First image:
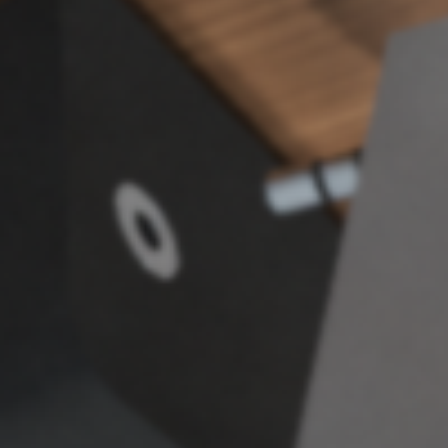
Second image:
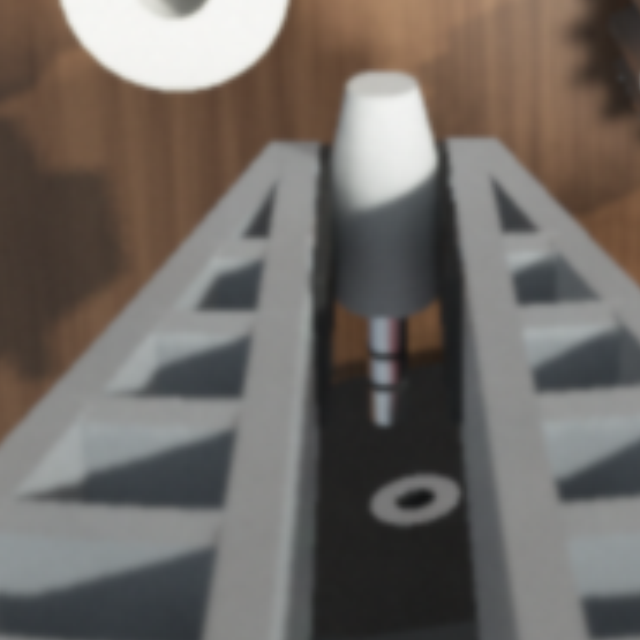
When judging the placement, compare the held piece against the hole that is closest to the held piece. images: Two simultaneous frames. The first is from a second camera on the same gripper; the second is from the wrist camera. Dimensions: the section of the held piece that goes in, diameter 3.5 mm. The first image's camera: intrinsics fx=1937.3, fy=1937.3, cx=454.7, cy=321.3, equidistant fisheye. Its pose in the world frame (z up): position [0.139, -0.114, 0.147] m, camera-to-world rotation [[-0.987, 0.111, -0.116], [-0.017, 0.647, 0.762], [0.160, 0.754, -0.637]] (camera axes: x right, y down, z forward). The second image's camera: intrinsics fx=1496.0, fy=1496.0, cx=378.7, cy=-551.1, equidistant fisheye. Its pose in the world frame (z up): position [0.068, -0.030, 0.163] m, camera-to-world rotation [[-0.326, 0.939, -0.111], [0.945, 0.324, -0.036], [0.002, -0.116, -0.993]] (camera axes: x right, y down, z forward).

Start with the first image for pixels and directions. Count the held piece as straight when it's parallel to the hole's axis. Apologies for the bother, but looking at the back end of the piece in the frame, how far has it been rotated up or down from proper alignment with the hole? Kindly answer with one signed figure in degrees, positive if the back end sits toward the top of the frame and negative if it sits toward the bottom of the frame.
-11.3°

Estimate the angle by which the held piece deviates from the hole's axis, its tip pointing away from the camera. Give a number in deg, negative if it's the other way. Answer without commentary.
-2.0

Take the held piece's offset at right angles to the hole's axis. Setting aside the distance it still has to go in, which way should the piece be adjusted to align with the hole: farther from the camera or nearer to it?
Farther
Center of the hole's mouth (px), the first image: (146, 230)
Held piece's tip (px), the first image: (269, 195)
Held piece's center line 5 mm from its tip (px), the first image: (328, 178)
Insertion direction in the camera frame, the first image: [-0.86, 0.42, 0.28]
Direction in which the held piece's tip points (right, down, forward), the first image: [-0.94, 0.25, 0.22]
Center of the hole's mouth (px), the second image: (415, 499)
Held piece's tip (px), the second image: (389, 418)
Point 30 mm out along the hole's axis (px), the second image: (352, 230)
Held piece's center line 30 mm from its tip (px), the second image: (383, 131)
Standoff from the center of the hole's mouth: 11.8 mm
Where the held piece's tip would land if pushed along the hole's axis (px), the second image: (413, 519)
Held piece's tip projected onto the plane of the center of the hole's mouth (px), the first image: (147, 260)
